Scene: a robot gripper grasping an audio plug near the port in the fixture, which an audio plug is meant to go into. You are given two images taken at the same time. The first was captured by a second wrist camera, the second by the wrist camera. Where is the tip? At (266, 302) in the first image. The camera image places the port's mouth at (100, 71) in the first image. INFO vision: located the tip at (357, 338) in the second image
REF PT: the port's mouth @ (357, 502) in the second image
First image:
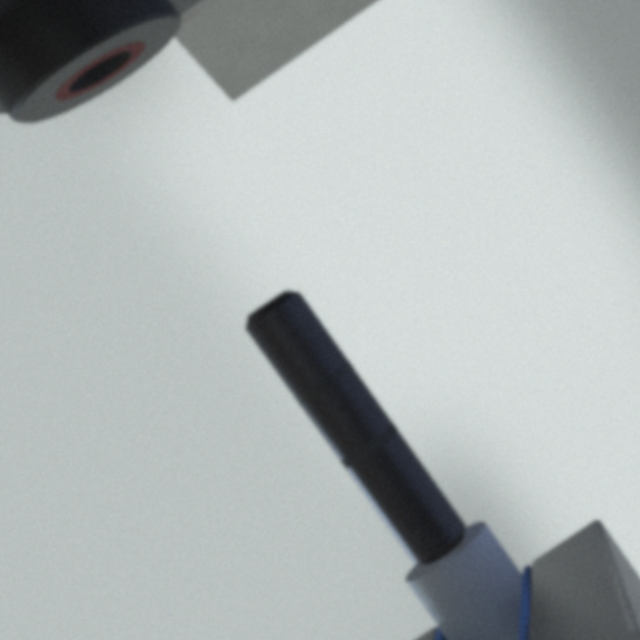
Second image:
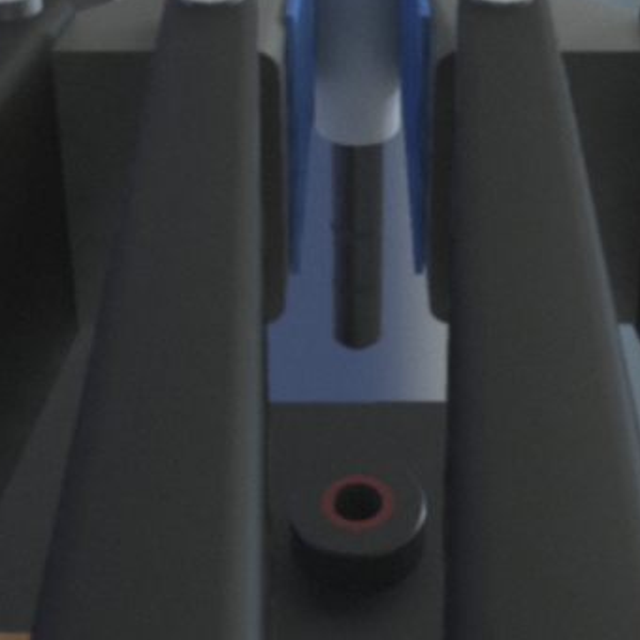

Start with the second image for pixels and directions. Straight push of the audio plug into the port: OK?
Yes. It's lined up and straight, so slide it straight in.
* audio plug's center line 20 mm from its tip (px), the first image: (386, 469)
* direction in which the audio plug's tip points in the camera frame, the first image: [-0.56, -0.82, -0.13]
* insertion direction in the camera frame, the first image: [-0.56, -0.82, -0.13]
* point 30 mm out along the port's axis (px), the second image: (355, 315)
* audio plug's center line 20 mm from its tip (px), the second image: (357, 200)
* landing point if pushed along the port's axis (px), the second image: (359, 502)
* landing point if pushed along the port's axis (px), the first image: (98, 72)
